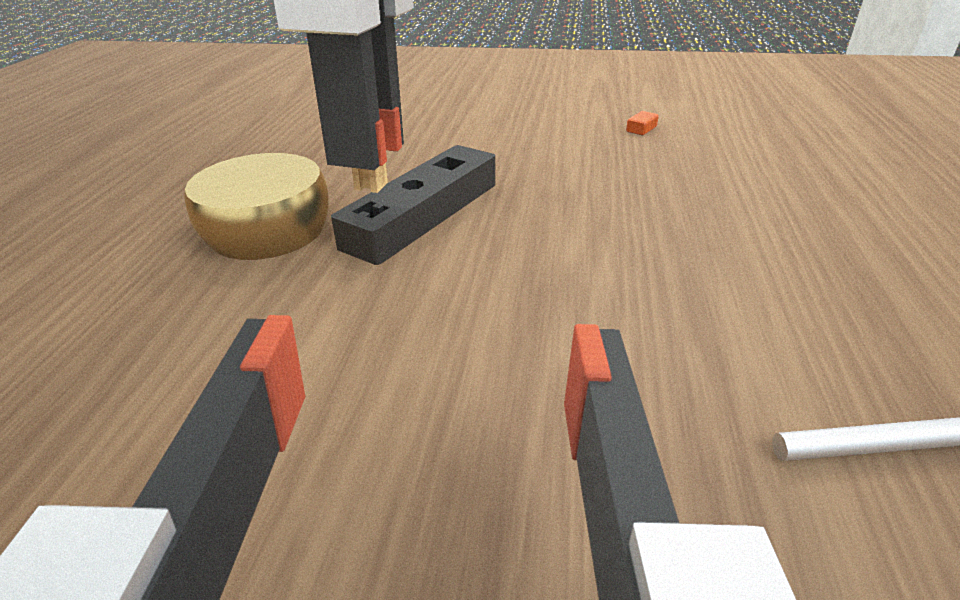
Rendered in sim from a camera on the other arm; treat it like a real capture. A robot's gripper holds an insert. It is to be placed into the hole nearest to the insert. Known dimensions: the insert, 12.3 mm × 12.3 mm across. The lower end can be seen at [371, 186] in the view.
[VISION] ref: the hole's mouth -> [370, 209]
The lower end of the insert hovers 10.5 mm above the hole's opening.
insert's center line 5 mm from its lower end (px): [370, 176]
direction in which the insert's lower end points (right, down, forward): [0.00, 0.82, 0.58]
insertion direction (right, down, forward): [0.02, 0.81, 0.59]
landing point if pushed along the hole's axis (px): [373, 205]
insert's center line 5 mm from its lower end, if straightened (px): [369, 176]

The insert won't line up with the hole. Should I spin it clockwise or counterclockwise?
Spin it 18° clockwise.

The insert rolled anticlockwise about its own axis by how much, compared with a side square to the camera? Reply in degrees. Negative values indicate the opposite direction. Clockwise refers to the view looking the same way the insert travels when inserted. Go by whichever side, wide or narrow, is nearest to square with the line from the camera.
-27

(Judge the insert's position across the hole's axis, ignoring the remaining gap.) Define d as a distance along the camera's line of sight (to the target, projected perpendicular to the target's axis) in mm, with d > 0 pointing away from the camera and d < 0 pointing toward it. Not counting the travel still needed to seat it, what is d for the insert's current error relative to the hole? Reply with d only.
4.1
